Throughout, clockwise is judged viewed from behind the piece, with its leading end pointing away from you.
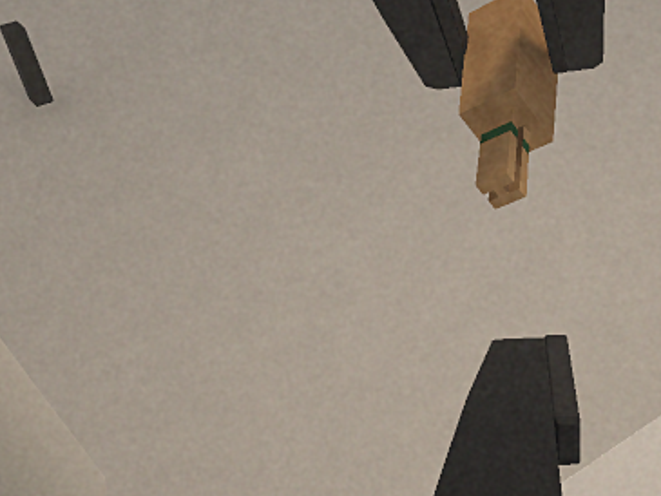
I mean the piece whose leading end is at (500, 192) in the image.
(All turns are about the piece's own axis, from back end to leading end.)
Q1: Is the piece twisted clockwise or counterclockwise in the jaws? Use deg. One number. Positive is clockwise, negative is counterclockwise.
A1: +19

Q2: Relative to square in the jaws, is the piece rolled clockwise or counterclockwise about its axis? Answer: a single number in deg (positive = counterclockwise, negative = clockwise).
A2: -19
